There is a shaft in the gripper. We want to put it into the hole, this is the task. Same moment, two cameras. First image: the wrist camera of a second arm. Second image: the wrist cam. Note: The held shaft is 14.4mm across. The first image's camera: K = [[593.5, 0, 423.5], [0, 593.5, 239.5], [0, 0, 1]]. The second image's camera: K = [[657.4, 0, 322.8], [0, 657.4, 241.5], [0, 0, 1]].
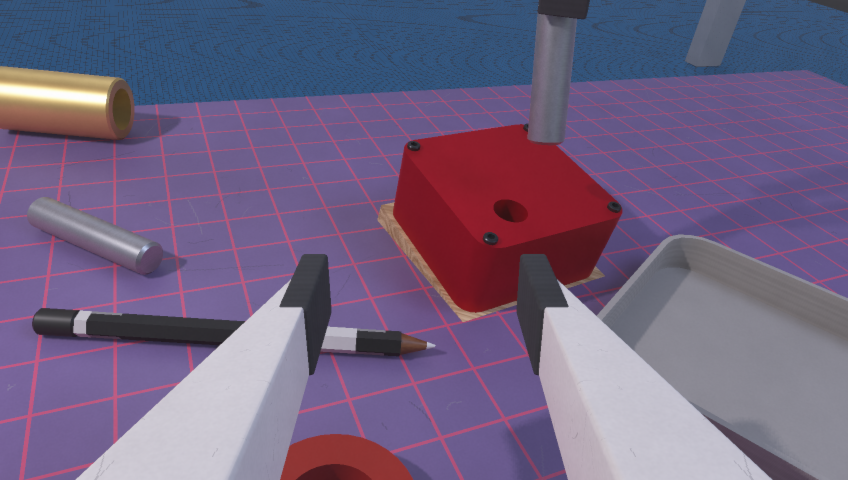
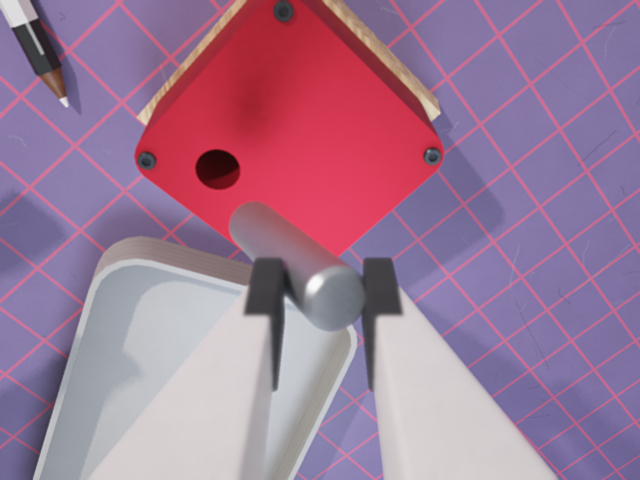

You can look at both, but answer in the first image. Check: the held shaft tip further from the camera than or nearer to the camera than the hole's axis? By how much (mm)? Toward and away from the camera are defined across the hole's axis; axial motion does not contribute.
12.1 mm further
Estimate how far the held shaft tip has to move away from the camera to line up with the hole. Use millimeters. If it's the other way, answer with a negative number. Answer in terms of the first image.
-12.1
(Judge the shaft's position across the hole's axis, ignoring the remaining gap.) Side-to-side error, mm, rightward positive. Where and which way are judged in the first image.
4.1 mm
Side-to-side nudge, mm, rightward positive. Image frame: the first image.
-4.1 mm
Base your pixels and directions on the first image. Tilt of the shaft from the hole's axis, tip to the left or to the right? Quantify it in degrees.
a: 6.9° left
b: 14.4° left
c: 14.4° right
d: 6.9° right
c
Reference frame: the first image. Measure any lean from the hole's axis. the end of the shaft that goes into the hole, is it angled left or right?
right
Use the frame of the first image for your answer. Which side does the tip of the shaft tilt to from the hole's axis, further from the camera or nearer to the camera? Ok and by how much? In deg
19.2° nearer
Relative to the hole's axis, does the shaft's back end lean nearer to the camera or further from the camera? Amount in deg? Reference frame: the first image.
19.2° further
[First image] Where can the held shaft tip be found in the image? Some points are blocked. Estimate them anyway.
(545, 142)
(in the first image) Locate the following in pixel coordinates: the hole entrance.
(510, 210)
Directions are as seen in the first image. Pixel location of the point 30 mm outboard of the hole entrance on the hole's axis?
(531, 150)
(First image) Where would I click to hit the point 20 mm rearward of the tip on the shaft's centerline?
(550, 90)
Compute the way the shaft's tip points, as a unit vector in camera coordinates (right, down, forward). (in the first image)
[-0.02, 0.94, 0.33]
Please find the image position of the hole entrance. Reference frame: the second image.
(217, 169)
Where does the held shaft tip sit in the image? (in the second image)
(252, 224)
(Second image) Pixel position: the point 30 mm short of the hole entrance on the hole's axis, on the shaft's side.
(208, 215)
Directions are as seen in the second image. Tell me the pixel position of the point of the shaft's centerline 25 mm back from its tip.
(278, 247)
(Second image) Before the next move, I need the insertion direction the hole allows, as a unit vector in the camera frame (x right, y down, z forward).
[-0.05, -0.53, 0.85]
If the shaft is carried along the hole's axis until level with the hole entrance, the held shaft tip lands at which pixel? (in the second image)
(255, 181)
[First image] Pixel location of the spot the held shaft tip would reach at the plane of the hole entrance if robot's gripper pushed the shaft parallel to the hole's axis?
(525, 197)
